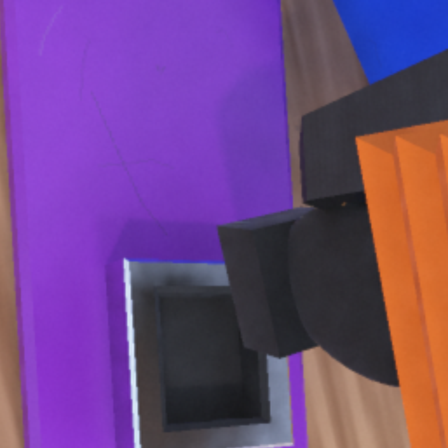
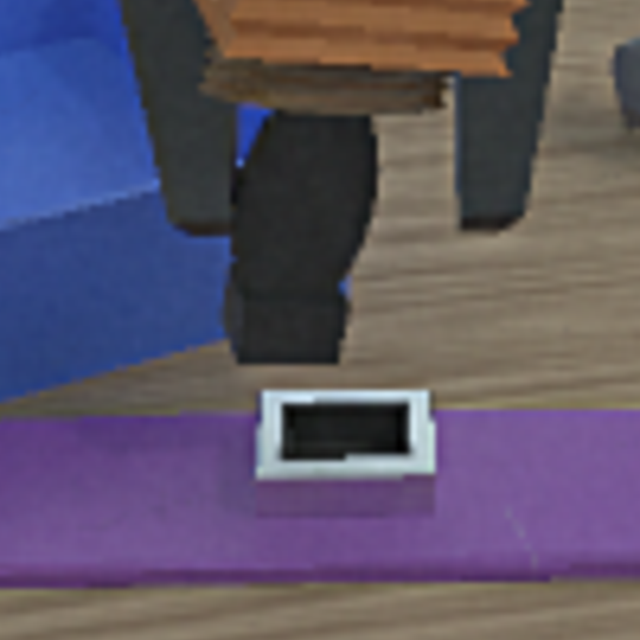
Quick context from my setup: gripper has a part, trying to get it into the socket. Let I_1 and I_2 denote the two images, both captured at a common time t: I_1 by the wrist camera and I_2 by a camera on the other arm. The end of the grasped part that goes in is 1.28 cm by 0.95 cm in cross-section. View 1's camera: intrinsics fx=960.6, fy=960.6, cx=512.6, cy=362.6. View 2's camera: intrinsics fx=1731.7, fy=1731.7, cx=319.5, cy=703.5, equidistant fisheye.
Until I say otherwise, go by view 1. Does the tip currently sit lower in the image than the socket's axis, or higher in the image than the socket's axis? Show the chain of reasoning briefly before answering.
Tip at (269, 275), socket at (214, 356)
Gap along the axis ≈ 11.6 mm
Pushed straight in, it lands at (224, 287)
Its miss has a component of 65.9 px up in the image
Scale that way ≈ 8.81 px/mm
Offset = 65.9 / 8.81 = 7.5 mm
Answer: Higher
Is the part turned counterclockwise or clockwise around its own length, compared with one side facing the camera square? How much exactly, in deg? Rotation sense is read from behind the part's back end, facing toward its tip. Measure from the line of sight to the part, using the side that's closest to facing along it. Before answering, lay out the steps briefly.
Across its tip, its midline runs from (257, 218) to (281, 330)
Square to the camera, that would run from (279, 218) to (259, 332)
So it's rolled about 24° counterclockwise
Answer: 24° counterclockwise
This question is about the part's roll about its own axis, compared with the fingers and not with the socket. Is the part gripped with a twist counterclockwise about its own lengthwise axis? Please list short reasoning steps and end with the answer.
Across its tip, its midline runs from (257, 218) to (281, 330)
Square in the fingers, that would run from (271, 217) to (267, 333)
So it's rolled about 15° counterclockwise
Answer: Yes
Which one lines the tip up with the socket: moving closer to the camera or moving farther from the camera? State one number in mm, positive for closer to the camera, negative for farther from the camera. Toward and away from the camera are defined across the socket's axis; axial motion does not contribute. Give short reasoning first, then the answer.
View 1: tip at (269, 275), socket at (214, 356)
View 2: tip at (278, 345), socket at (345, 429)
Let g be the gap along the axis, d the offset away from view 1's camera, and s the offset downward in view 1
s ≈ -7.5 mm
In view 1 it looks 6.7 mm out along the axis: 0.39 g + 0.92 d + 0.08 s = 6.7
In view 2 it looks 10.5 mm out along the axis: 0.82 g + 0.56 d + 0.08 s = 10.5
Solving: g = 11.4 mm, d = 3.1 mm
Answer: 3.1
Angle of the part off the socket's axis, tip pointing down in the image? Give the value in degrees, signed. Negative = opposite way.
-12
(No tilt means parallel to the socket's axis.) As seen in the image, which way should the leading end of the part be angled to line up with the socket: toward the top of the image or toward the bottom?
bottom
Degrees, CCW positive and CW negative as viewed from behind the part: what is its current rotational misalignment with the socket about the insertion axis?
15°
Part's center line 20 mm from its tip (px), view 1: (370, 295)
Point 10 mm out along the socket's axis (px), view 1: (253, 351)
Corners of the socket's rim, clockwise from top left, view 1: (161, 292), (257, 292), (264, 417), (169, 425)
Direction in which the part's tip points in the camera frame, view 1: [-0.65, -0.15, 0.75]
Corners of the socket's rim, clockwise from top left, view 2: (288, 405), (403, 403), (405, 454), (285, 456)
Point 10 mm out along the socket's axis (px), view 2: (343, 361)
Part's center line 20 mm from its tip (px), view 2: (305, 201)
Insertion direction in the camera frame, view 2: [0.03, 0.72, 0.69]
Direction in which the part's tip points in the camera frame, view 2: [-0.17, 0.71, 0.68]
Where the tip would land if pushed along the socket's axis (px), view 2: (282, 423)
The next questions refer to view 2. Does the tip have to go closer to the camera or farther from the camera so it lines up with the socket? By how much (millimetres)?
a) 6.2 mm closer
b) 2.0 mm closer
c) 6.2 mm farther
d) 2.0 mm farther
b
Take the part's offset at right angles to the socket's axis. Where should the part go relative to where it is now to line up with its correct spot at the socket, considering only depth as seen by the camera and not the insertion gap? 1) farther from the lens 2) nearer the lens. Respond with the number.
2
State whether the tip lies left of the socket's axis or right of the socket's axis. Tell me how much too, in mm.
7.8 mm left
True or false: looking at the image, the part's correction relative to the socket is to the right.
True
